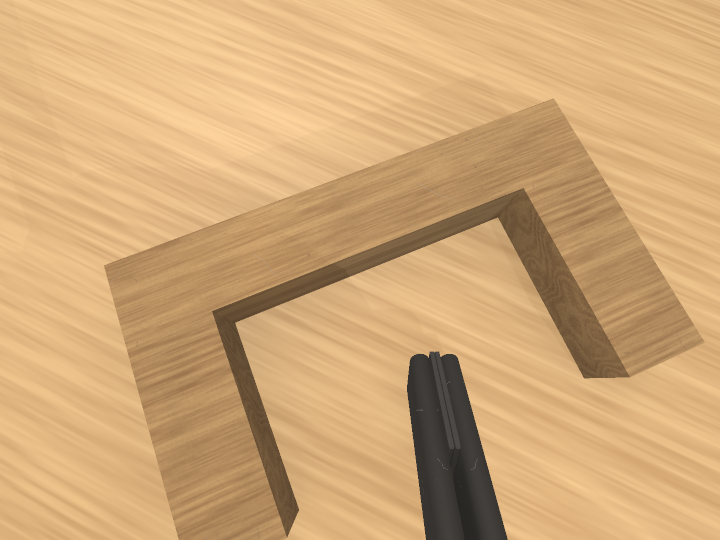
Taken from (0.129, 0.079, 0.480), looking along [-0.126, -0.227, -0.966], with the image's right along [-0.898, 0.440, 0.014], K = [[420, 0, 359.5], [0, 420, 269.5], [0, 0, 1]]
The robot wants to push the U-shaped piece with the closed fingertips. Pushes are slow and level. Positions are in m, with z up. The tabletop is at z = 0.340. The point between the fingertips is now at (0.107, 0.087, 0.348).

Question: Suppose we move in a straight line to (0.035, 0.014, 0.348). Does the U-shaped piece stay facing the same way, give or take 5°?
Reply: No

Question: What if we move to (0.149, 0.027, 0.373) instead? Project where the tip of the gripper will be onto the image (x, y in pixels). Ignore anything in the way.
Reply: (205, 235)

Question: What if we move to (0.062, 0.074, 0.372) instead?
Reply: (567, 252)

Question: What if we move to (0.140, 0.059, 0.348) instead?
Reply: (294, 339)

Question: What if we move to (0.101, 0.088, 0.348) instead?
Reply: (447, 367)
